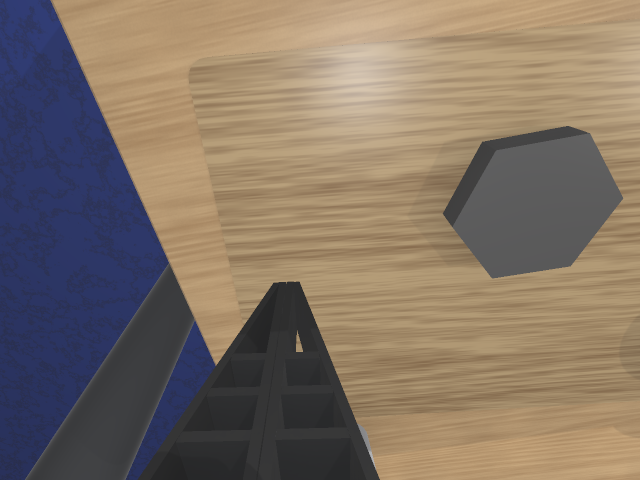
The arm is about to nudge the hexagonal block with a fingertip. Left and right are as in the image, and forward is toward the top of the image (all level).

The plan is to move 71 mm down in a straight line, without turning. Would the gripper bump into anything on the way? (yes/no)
no
